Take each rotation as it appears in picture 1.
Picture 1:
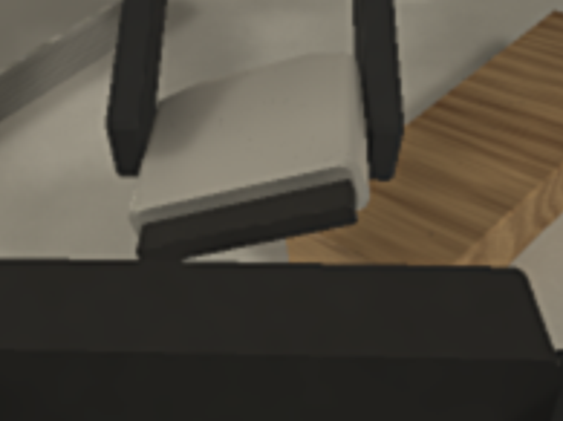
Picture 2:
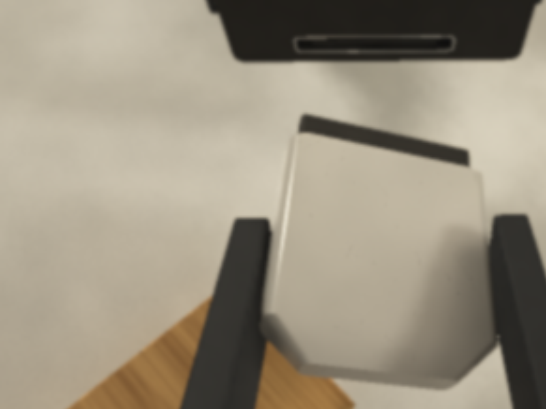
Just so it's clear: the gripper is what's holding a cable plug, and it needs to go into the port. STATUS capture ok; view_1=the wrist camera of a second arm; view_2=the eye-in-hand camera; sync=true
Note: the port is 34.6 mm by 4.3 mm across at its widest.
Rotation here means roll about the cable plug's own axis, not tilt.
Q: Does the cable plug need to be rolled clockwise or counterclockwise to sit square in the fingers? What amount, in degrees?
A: 18° clockwise
